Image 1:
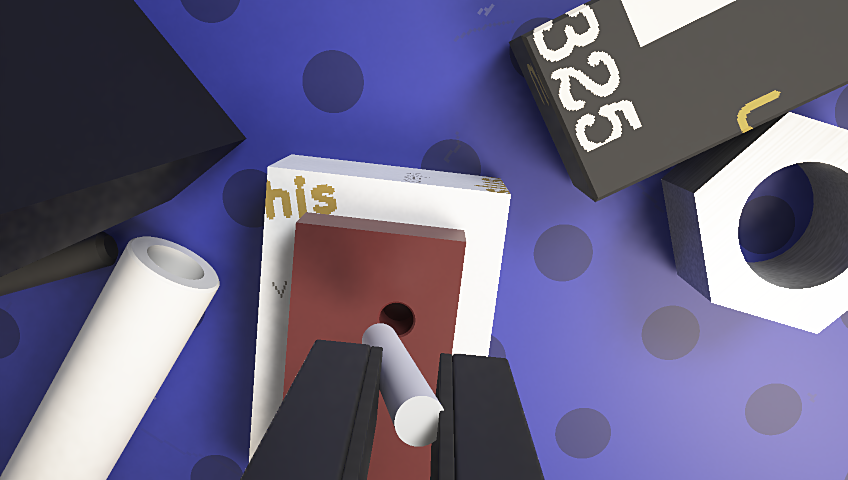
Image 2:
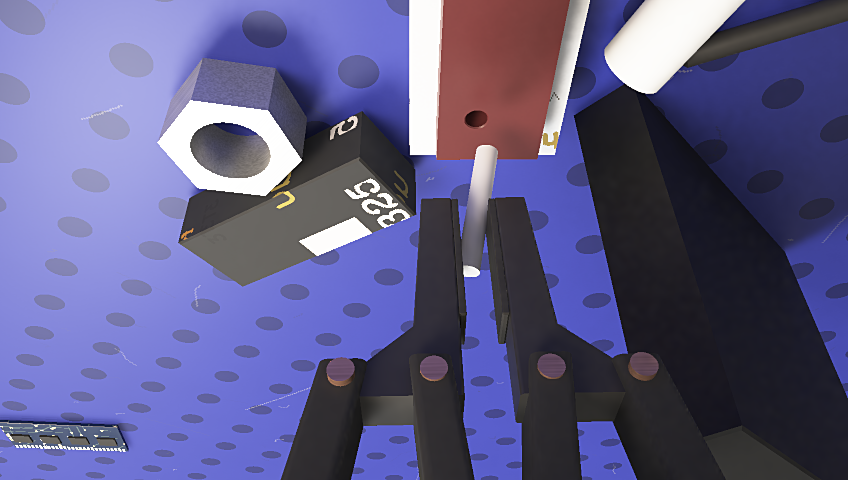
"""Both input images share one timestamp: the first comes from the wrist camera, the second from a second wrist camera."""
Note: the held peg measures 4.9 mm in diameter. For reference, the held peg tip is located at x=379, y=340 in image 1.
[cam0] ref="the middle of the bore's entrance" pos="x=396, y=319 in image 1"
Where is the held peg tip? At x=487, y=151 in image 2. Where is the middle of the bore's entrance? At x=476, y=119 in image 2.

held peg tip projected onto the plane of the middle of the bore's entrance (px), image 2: x=483, y=120
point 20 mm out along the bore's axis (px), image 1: x=386, y=374

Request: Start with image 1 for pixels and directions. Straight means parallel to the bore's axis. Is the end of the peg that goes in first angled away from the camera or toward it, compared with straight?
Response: away

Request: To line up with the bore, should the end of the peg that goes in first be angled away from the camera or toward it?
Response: toward

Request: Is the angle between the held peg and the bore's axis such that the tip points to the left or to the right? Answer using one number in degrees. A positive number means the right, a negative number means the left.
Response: -10.2

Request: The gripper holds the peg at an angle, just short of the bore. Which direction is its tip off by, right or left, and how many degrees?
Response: Left, 10.2 degrees
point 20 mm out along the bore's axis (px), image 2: x=482, y=182
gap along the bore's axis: 10.2 mm
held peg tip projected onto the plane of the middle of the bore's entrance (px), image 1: x=385, y=316
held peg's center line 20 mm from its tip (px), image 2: x=475, y=226
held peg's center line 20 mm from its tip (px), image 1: x=402, y=385
